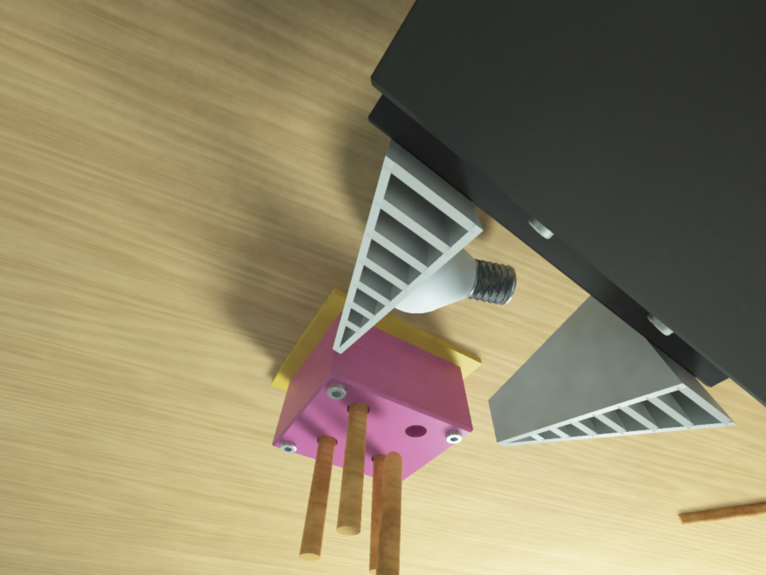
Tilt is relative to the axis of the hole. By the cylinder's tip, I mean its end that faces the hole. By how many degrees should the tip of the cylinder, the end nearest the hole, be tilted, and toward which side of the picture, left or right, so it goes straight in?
3° to the left
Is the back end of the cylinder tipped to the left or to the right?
left
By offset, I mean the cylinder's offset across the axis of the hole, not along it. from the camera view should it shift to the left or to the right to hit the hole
to the right
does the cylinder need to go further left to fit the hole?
no
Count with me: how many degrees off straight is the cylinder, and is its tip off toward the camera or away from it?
3 degrees, away from the camera.
